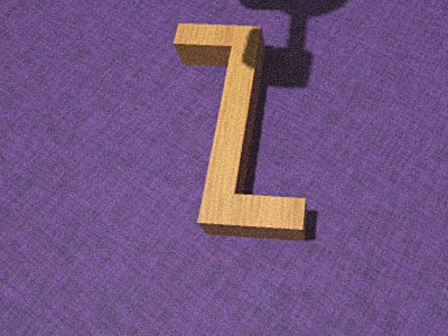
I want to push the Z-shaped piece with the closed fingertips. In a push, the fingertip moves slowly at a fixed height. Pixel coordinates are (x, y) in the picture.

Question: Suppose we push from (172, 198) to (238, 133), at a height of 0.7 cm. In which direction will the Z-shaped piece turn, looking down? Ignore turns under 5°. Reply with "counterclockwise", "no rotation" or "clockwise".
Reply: counterclockwise
